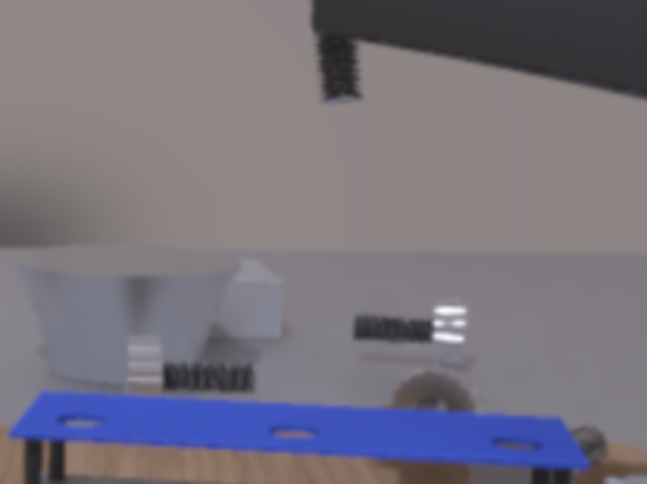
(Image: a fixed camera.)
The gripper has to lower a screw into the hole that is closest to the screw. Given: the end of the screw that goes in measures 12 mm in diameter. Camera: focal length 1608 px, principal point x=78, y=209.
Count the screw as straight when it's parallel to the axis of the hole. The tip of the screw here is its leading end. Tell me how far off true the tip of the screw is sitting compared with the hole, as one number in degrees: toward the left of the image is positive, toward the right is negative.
-8°

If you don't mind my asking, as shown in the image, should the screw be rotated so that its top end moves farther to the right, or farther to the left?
Its top end should move 8° farther to the right.

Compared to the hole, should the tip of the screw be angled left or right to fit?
Left.

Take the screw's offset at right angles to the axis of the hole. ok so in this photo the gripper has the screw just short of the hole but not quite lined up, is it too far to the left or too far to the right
too far to the right
